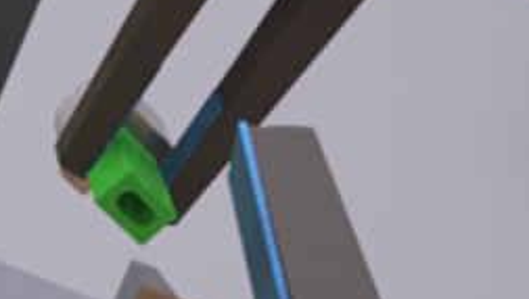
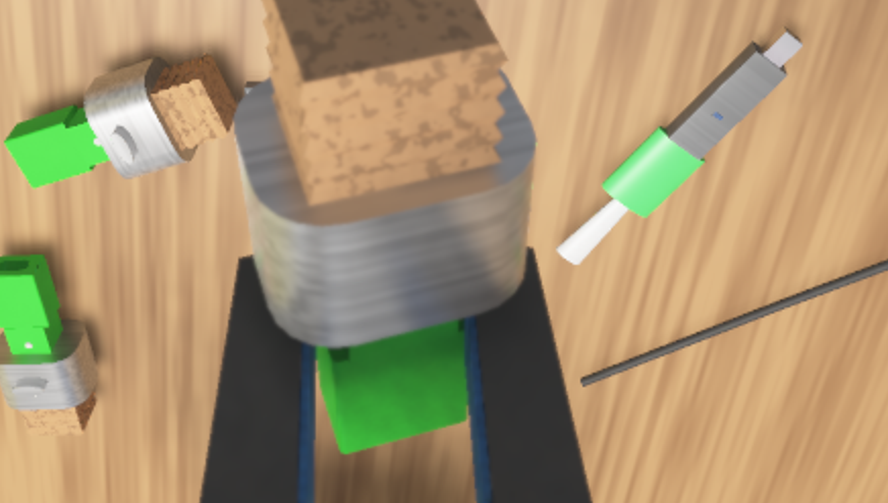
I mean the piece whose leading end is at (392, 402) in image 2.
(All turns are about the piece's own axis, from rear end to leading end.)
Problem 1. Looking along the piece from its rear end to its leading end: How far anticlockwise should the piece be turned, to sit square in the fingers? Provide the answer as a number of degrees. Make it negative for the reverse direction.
-15
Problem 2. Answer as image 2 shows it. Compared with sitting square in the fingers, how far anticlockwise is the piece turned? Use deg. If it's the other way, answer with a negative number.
15
